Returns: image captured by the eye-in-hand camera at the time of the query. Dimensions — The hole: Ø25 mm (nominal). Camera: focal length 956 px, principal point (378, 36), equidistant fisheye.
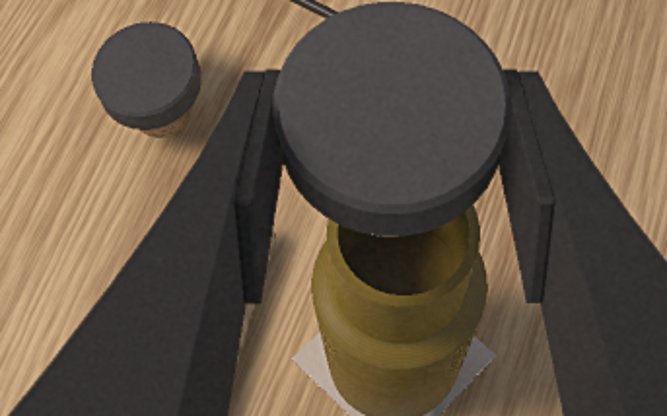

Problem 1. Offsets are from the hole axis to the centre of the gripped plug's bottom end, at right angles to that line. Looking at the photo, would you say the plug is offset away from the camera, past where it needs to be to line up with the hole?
Yes
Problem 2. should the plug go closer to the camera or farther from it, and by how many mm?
closer to the camera, 3 mm
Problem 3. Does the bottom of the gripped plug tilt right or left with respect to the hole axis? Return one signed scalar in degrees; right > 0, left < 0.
0
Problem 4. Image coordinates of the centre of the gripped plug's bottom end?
(390, 180)
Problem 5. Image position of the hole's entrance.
(403, 232)
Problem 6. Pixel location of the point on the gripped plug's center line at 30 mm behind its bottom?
(392, 101)
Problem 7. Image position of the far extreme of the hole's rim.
(406, 172)
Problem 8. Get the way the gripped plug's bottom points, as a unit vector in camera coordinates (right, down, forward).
[0.00, 0.52, 0.86]
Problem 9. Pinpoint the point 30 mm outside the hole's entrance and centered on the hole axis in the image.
(408, 169)
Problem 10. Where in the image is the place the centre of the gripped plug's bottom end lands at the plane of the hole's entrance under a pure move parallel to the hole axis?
(388, 217)
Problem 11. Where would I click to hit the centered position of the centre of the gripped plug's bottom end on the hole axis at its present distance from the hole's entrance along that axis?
(406, 196)
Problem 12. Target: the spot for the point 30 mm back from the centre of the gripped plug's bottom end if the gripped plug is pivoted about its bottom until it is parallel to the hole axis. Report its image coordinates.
(392, 100)
